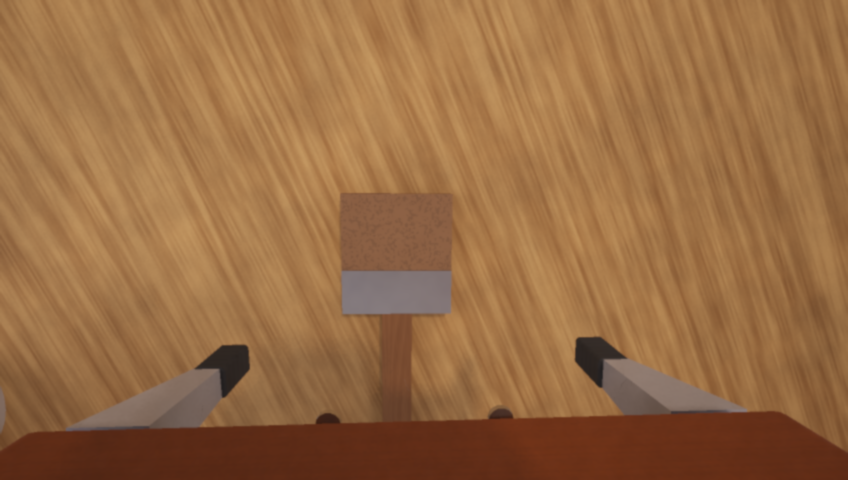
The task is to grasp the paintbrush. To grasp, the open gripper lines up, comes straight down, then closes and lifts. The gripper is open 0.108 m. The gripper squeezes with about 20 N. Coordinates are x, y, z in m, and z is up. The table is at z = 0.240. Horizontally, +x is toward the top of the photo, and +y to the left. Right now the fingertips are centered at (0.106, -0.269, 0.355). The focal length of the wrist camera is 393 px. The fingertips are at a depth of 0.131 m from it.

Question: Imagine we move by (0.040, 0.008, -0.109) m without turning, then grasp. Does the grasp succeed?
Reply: Yes

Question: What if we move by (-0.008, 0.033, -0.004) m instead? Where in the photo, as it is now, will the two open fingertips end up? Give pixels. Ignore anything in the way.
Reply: (156, 376) and (473, 368)

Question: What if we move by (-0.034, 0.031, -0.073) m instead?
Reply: (250, 360) and (456, 355)

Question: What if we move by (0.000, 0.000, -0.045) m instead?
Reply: (291, 312) and (533, 308)
